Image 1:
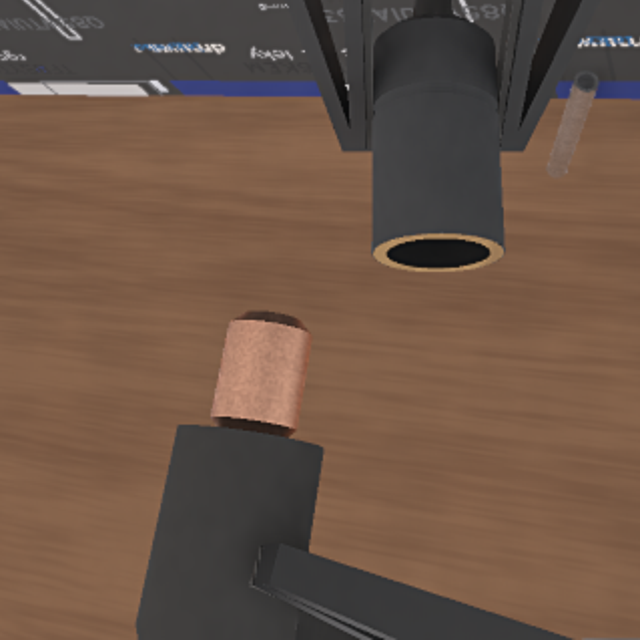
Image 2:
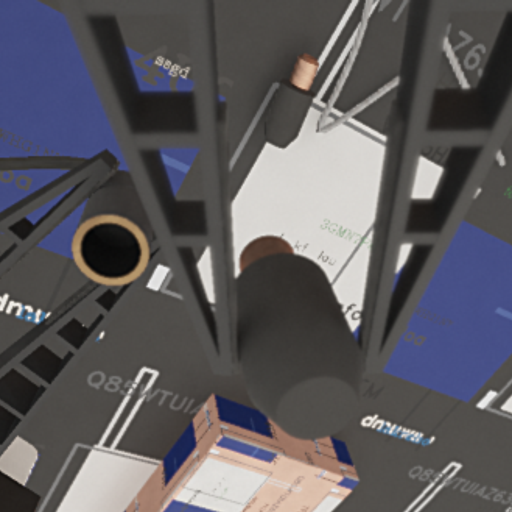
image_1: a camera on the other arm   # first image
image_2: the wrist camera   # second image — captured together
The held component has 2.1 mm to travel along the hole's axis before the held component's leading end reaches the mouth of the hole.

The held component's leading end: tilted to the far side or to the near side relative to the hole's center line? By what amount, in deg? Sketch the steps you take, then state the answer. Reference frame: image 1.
If it were straight, the held component would be seen about 77° from end-on
It's seen about 79° from end-on
Its back end leans 79 - 77 = 2° to the far side, so its leading end points to the near side
Final answer: Near side, 2°
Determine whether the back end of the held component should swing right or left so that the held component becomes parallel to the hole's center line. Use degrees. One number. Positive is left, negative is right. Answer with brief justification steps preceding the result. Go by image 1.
Leading end at (273, 318)
30 mm back along its center line: (223, 589)
If it were straight, that would be at (260, 592)
The difference has a component of 37.0 px left
At about 9.24 px/mm, that's 37.0 / 9.24 = 4.0 mm
Its back end leans asin(4.0 / 30) = 8° that way, so its leading end points right
Final answer: -8
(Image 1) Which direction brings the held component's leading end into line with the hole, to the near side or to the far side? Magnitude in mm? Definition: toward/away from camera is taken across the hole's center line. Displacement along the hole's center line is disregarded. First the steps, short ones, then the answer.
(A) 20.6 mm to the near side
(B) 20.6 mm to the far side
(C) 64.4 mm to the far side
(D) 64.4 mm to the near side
Image 1: leading end at (273, 318), hole at (438, 253)
Image 2: leading end at (265, 256), hole at (110, 251)
Let g be the gap along the axis, d the offset away from image 1's camera, and s the offset to the right in image 1
s ≈ -18.2 mm
In image 1 it looks 7.4 mm out along the axis: 0.96 g + 0.29 d + 0.03 s = 7.4
In image 2 it looks -6.8 mm out along the axis: 0.42 g - 0.78 d - 0.46 s = -6.8
Solving: g = 2.1 mm, d = 20.6 mm
Final answer: A
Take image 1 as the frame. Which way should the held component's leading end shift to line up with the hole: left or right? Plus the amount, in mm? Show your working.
Leading end at (273, 318), hole at (438, 253)
Gap along the axis ≈ 2.1 mm
Pushed straight in, it lands at (274, 300)
Its miss has a component of 162.1 px left
Scale that way ≈ 8.92 px/mm
Offset = 162.1 / 8.92 = 18.2 mm
Final answer: Right, 18.2 mm
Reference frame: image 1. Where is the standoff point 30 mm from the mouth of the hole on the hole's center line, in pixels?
(444, 574)
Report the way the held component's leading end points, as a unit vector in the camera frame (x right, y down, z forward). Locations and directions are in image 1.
[0.13, -0.92, 0.37]
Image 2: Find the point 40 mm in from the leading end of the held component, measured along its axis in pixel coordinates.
(314, 402)
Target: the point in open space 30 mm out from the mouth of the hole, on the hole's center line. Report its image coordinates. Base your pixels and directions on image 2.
(87, 337)
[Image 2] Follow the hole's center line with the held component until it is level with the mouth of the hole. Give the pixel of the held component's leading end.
(264, 251)
